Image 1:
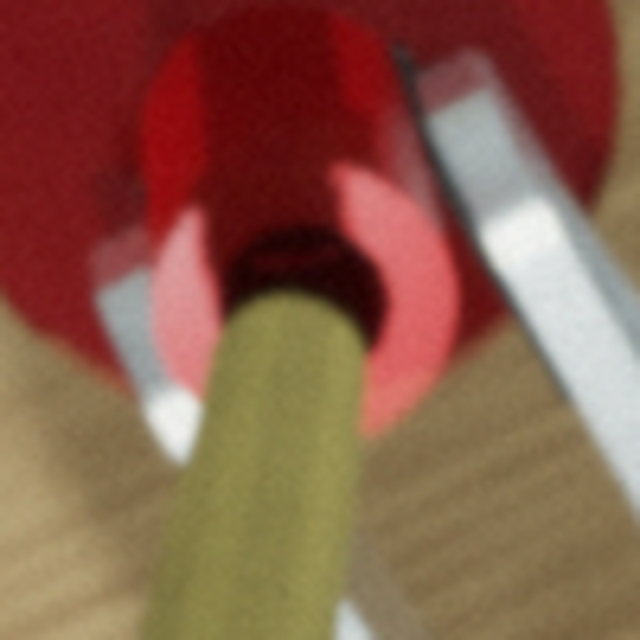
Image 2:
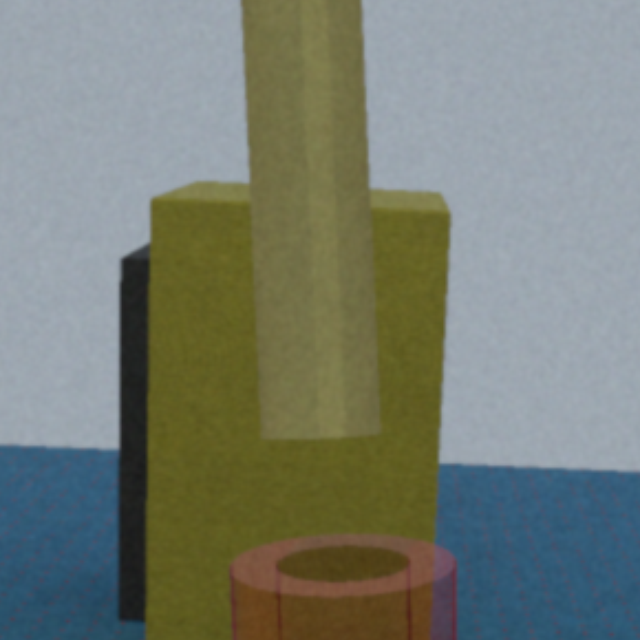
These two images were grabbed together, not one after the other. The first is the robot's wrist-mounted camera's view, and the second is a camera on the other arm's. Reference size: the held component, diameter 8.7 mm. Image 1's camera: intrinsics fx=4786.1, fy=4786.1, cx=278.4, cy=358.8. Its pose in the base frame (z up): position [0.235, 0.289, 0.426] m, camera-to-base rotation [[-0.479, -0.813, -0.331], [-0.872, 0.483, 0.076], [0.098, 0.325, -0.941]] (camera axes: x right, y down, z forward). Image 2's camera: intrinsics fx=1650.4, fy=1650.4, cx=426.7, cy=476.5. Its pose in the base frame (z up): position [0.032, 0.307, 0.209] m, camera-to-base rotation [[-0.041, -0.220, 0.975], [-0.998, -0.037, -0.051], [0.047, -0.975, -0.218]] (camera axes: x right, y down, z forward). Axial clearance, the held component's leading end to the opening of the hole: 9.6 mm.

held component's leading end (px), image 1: (287, 376)
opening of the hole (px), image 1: (303, 307)
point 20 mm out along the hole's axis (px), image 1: (322, 442)
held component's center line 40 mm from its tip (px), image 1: (248, 588)
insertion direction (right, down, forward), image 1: [-0.04, -0.36, 0.93]
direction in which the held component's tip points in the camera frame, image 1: [0.05, -0.24, 0.97]
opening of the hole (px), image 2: (343, 563)
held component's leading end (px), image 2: (321, 435)
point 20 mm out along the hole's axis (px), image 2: (335, 292)
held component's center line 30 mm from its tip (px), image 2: (302, 16)
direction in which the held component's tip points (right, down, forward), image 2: [0.04, 1.00, 0.07]
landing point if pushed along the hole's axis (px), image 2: (325, 562)
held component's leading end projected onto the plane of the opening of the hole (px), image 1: (279, 314)
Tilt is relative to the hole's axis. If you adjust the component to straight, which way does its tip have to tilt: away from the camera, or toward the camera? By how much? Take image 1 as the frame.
Toward the camera, 7.8 degrees
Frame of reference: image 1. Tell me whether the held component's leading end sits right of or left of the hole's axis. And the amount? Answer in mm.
left, 1.4 mm
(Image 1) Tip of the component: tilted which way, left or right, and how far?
4.2° to the right
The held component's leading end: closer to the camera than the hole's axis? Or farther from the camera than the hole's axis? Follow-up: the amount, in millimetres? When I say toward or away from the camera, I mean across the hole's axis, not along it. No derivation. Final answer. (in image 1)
farther, 0.2 mm
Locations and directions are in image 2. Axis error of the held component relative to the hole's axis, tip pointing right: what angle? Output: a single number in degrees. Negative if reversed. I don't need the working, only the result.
0.9
